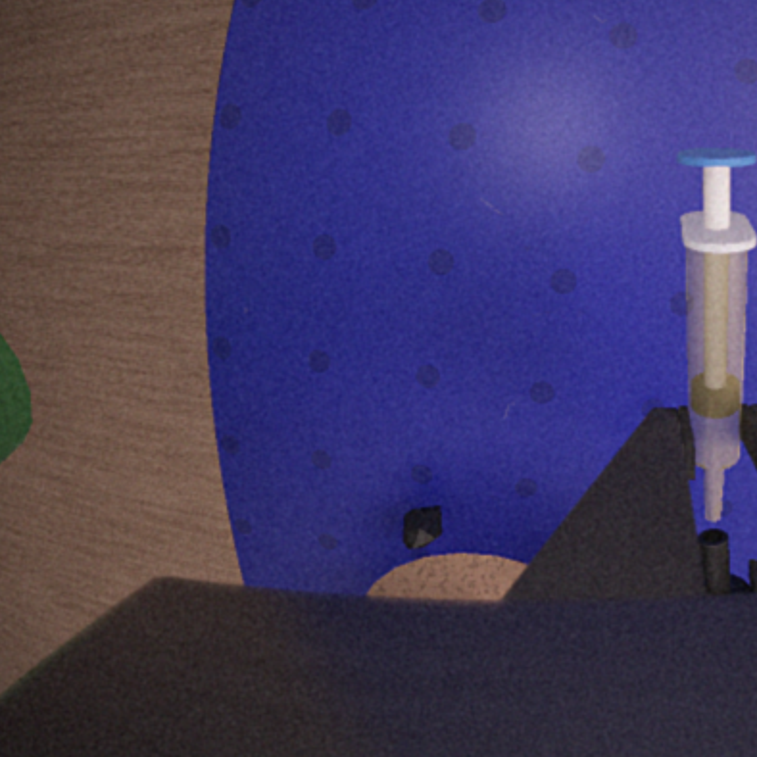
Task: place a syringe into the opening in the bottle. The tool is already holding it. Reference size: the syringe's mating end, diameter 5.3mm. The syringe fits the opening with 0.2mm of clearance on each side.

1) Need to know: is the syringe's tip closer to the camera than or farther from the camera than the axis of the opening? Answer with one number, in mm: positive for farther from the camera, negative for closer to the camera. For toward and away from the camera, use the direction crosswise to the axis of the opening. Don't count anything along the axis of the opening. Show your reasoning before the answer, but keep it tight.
Tip at (712, 516), opening at (713, 536)
Gap along the axis ≈ 9.9 mm
Pushed straight in, it lands at (713, 545)
Its miss has a component of 8.2 px closer to the camera
Scale that way ≈ 2.1 px/mm
Offset = 8.2 / 2.1 = 3.9 mm
Answer: -3.9
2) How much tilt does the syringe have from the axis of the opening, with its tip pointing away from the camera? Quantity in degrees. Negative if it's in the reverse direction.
10
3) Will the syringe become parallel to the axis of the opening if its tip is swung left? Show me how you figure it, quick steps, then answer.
Tip at (712, 516)
50 mm back along its center line: (715, 351)
If it were straight, that would be at (704, 338)
The difference has a component of 10.4 px right
At about 4.38 px/mm, that's 10.4 / 4.38 = 2.4 mm
Its tail end leans asin(2.4 / 50) = 3° that way, so its tip points left
Answer: No
